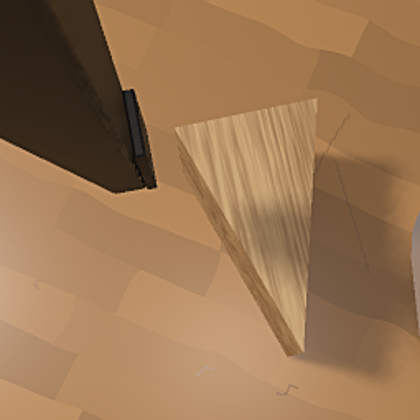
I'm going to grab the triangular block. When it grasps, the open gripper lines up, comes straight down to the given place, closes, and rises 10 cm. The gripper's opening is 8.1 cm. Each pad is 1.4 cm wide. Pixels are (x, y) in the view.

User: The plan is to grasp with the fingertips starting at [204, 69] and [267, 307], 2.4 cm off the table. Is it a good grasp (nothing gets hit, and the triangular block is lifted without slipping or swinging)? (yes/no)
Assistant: no
